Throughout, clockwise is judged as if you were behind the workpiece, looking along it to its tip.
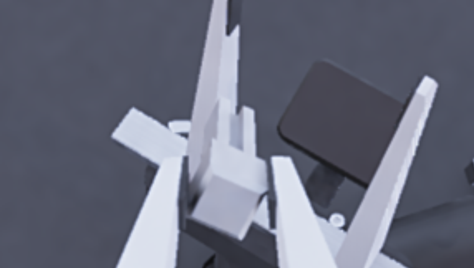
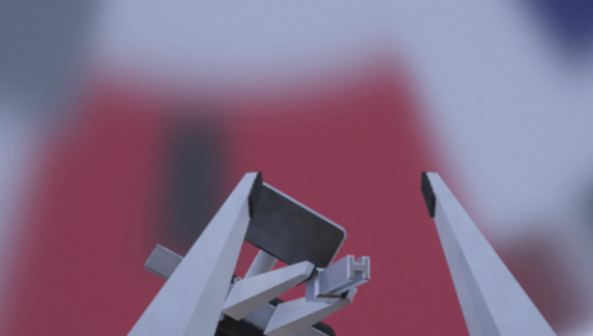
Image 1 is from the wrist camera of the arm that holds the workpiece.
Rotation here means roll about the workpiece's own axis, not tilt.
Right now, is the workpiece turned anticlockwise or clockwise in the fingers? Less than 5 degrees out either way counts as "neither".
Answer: clockwise
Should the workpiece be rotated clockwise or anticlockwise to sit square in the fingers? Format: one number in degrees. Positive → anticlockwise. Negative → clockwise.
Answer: 25
